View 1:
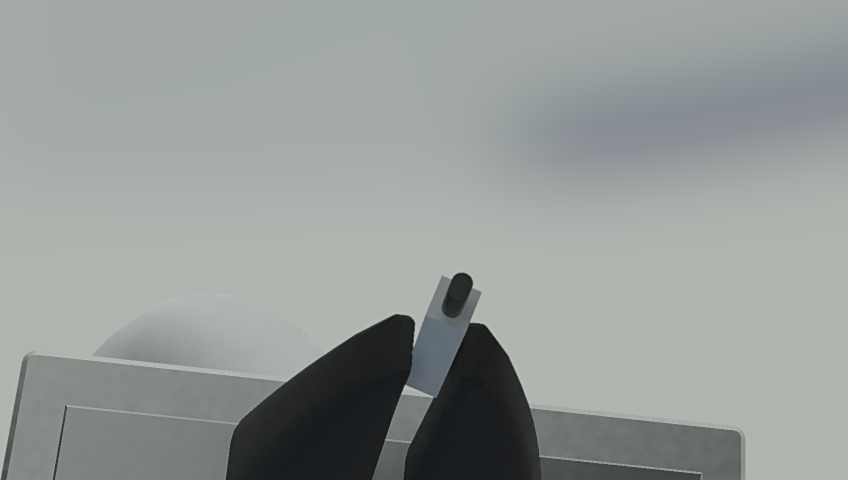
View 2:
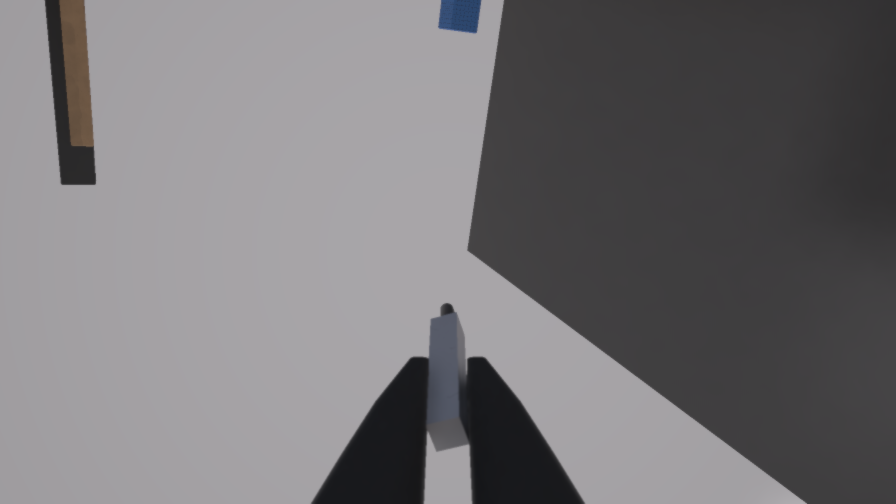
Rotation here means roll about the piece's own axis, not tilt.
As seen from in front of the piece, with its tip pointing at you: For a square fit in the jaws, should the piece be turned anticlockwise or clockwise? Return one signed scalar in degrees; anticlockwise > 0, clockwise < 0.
17
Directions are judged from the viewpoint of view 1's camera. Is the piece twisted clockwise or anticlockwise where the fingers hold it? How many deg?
Clockwise, 17°
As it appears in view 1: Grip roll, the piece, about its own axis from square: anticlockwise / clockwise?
Clockwise
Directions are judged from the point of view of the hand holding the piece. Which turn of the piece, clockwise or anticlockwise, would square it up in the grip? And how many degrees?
Clockwise, 17°
